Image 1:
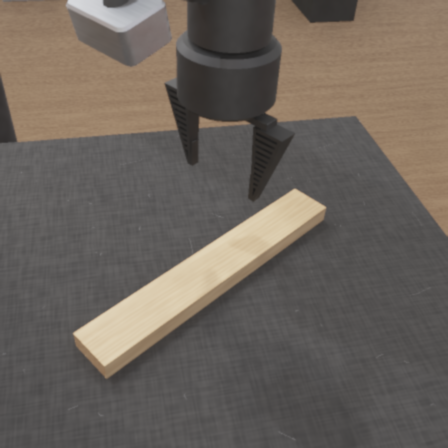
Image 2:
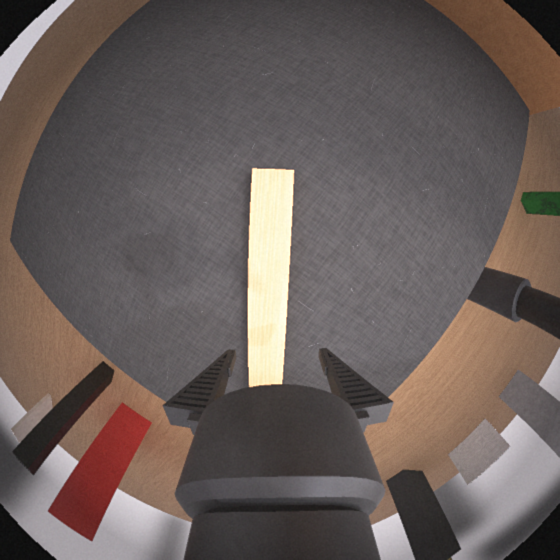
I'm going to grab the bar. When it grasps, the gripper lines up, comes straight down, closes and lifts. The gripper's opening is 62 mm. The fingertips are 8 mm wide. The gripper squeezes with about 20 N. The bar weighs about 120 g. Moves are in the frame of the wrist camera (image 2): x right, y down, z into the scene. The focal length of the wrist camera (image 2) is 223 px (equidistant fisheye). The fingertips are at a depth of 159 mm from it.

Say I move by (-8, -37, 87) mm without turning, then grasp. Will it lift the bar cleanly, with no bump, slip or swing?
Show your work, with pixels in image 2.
Open fingertips: (243, 296) and (298, 295)
Their height above the table: 5 mm
Way in: clear.
The fingers overlap it by 12 mm from their tips.
Width at the pads: 41 mm
Once gripped, the pads press on it head-on.
Weight: about 120 g
Center of mass: (267, 299), 3 mm horizontally from the middle of where it's gripped
The pads can hold that.
Answer: Yes.
